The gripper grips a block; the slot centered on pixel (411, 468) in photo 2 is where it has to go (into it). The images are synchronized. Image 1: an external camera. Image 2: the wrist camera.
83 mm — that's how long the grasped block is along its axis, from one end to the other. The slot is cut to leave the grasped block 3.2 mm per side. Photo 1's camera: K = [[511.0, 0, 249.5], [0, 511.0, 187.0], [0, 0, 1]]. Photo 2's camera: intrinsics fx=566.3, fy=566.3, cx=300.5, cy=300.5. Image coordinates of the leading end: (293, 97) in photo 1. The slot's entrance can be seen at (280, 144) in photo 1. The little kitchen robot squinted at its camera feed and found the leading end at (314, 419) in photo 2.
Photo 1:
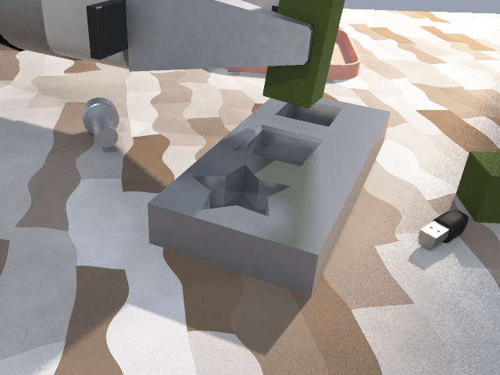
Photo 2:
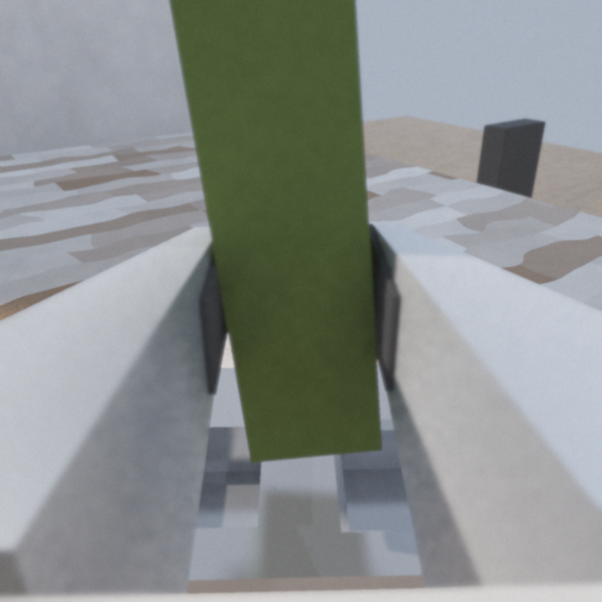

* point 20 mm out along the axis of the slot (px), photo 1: (284, 108)
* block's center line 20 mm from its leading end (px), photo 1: (300, 60)
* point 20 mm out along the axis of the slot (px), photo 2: (418, 400)
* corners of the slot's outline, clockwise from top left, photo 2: (338, 425), (460, 422), (501, 521), (350, 524)
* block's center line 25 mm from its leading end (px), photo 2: (302, 317)
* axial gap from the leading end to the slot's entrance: 17.5 mm
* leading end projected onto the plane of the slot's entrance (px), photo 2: (313, 479)
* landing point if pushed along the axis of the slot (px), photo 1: (289, 127)
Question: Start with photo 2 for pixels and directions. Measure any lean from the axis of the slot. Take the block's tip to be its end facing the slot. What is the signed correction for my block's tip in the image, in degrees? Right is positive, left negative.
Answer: -6°
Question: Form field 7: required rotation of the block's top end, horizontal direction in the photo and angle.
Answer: Right, 6°
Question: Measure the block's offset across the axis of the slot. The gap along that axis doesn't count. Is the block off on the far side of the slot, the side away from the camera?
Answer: No
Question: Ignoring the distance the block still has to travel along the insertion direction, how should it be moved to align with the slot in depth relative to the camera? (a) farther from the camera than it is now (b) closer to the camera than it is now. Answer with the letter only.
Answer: a
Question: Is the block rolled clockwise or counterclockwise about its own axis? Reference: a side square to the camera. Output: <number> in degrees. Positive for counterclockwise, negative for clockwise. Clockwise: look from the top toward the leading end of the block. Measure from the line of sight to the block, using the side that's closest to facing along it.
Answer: -2
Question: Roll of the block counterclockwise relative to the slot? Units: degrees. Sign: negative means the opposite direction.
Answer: 0
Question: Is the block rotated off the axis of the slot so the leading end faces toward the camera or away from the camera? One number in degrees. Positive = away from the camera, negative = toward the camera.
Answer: -2
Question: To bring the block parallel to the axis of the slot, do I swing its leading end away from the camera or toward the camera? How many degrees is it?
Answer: 2° away
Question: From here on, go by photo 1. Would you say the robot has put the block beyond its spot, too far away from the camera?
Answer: Yes
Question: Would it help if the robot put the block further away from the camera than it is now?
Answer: No
